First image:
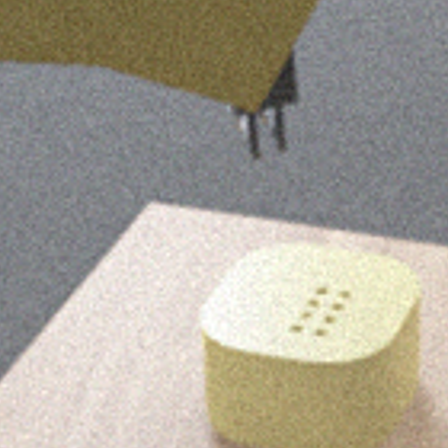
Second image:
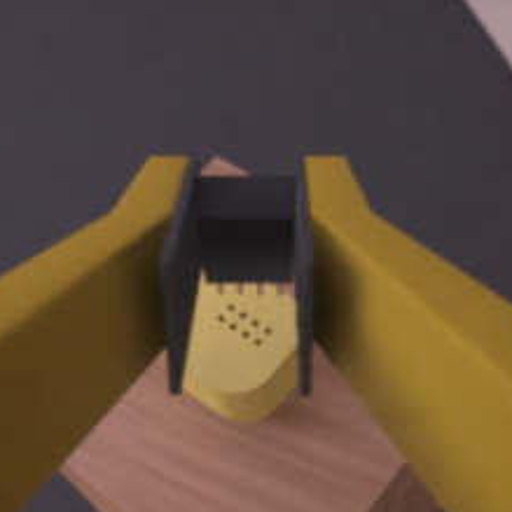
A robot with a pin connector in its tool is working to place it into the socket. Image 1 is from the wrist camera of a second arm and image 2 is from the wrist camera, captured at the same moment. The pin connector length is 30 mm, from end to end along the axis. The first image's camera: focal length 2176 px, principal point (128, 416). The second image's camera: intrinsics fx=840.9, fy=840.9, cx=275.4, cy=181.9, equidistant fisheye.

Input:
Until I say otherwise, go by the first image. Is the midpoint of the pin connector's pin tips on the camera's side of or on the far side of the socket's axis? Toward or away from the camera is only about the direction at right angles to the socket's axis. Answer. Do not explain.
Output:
Camera's side

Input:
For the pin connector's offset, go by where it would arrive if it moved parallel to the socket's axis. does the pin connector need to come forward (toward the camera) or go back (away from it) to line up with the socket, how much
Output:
back, 9 mm

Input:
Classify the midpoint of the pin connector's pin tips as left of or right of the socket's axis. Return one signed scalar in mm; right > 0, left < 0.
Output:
-8

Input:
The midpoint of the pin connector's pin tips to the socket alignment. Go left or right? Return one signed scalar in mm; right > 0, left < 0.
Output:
+8

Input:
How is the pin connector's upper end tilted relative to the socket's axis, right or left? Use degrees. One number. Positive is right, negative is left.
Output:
-4

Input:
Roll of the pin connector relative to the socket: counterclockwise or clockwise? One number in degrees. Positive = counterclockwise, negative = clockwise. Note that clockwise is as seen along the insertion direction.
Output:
+38

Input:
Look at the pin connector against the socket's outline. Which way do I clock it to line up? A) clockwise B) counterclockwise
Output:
A
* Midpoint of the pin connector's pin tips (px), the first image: (256, 131)
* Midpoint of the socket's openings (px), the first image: (321, 311)
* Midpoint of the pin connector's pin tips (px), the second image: (250, 283)
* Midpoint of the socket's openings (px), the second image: (244, 324)
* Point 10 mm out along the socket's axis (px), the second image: (238, 301)
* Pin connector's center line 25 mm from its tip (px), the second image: (246, 212)
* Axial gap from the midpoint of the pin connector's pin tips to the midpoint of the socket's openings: 33 mm
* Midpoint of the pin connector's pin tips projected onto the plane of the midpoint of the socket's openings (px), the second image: (270, 364)
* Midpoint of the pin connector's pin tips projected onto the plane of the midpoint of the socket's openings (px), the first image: (264, 345)

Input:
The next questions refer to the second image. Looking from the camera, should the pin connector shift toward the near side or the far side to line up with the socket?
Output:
Far side

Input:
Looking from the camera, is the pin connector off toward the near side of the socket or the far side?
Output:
Near side
